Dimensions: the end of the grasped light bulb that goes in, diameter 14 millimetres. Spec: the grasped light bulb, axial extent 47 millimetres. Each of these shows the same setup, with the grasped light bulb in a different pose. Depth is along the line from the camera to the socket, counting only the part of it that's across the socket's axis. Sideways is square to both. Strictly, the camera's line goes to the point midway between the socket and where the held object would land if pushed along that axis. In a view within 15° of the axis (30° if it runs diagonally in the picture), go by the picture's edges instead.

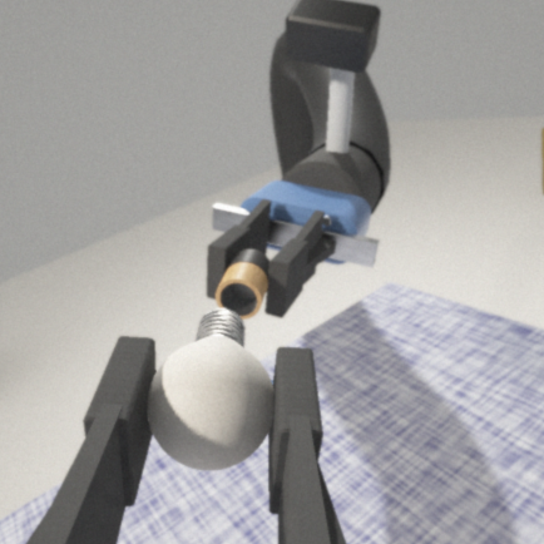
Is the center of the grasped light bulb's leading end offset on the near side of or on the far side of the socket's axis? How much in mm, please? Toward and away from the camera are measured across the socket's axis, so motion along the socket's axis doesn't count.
19 mm to the near side

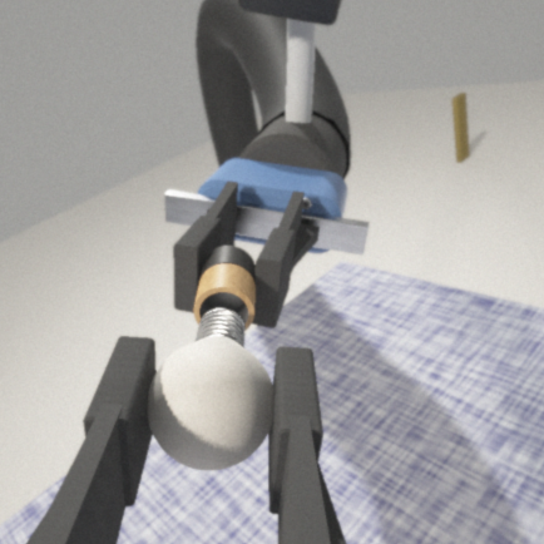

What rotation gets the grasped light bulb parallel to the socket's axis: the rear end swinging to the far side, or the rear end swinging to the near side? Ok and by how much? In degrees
0°

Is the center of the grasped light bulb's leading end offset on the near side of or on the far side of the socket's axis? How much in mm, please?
0 mm

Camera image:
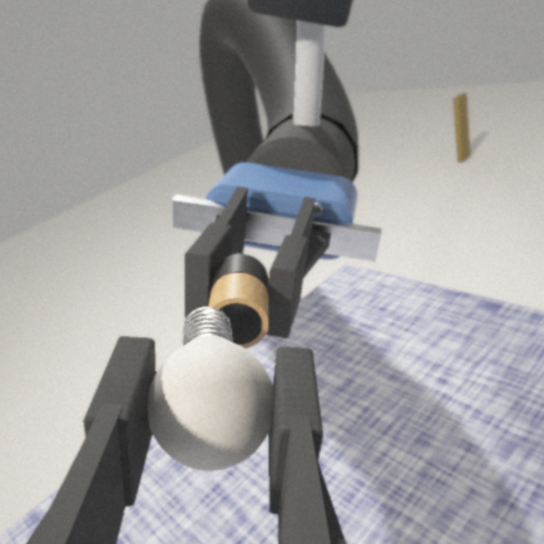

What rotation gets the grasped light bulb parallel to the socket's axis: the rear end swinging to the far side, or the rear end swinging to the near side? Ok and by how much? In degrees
0°

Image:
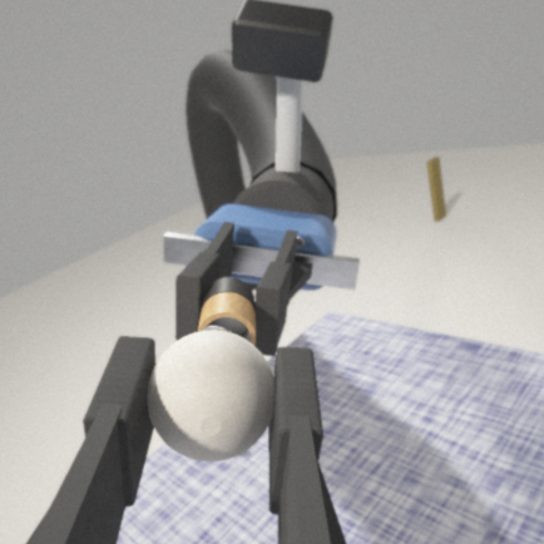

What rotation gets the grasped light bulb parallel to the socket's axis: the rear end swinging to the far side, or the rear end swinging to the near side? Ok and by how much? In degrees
10° to the far side

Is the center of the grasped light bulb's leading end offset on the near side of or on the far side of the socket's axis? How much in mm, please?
2 mm to the near side

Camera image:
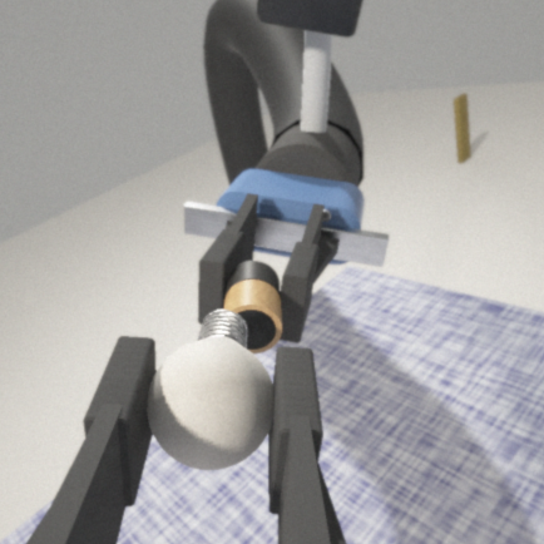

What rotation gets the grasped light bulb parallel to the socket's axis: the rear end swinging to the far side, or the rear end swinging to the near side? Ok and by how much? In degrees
1° to the far side

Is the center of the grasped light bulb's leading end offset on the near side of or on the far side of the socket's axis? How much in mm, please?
3 mm to the near side

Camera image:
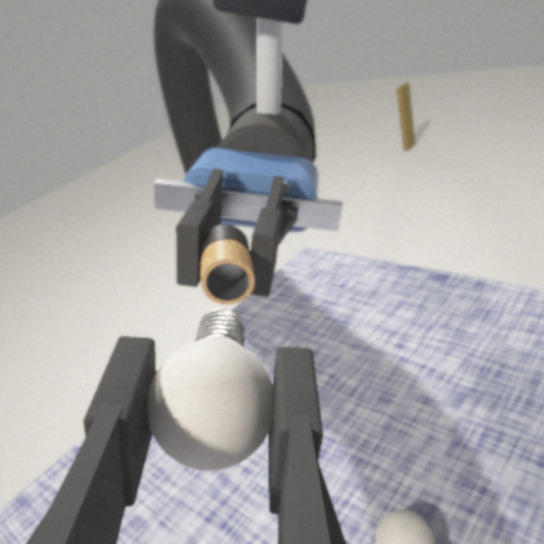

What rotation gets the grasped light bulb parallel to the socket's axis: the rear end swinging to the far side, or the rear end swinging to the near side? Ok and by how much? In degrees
1° to the far side

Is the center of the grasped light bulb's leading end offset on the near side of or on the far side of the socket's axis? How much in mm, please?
3 mm to the near side

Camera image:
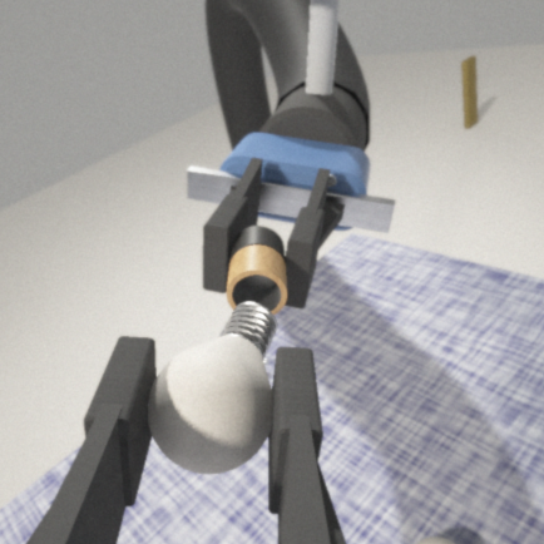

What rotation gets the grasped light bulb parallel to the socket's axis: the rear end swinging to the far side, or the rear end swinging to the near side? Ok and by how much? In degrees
8° to the near side

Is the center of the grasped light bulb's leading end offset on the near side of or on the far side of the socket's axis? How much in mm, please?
0 mm

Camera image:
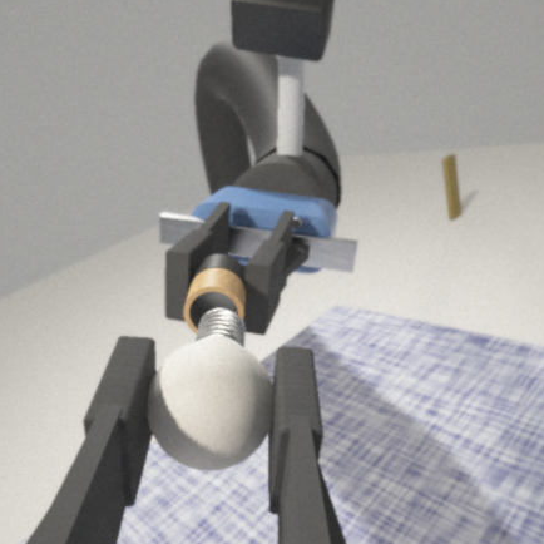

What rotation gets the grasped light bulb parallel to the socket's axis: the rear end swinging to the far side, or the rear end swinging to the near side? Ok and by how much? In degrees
7° to the near side

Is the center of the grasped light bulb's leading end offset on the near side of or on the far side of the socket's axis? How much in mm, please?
1 mm to the near side
